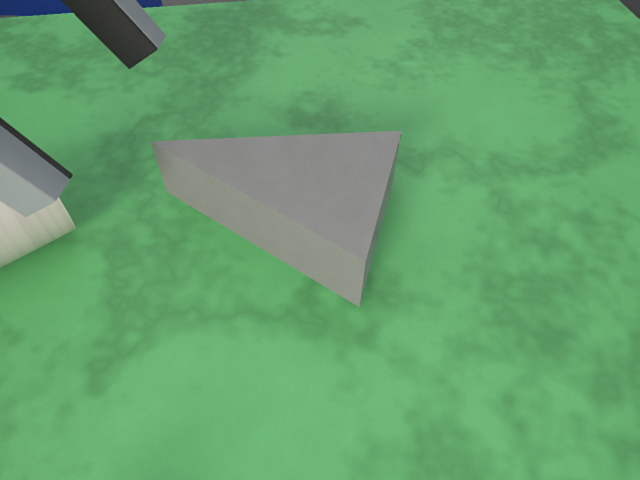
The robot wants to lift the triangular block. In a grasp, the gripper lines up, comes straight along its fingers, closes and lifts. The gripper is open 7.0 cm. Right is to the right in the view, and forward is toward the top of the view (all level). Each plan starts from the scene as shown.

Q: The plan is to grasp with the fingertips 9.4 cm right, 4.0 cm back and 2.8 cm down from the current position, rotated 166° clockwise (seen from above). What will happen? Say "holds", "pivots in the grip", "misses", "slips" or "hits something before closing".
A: hits something before closing

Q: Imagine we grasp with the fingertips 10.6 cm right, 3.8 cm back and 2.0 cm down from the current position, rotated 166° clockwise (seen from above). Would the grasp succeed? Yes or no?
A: No

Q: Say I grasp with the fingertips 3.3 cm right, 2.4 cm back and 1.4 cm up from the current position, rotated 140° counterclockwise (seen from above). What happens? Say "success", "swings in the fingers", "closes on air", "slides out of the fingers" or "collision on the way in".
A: closes on air

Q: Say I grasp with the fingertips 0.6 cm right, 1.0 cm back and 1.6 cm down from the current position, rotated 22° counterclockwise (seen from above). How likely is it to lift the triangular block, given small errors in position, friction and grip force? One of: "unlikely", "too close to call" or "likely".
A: unlikely

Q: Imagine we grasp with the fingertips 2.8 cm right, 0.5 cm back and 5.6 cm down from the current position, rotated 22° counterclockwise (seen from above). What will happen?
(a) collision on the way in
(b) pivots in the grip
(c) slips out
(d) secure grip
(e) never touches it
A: a

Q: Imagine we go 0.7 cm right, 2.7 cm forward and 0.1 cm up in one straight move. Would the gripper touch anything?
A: No

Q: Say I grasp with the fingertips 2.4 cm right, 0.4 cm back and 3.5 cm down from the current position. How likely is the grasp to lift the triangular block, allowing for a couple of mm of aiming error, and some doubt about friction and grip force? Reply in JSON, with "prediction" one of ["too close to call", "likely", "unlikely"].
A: {"prediction": "likely"}
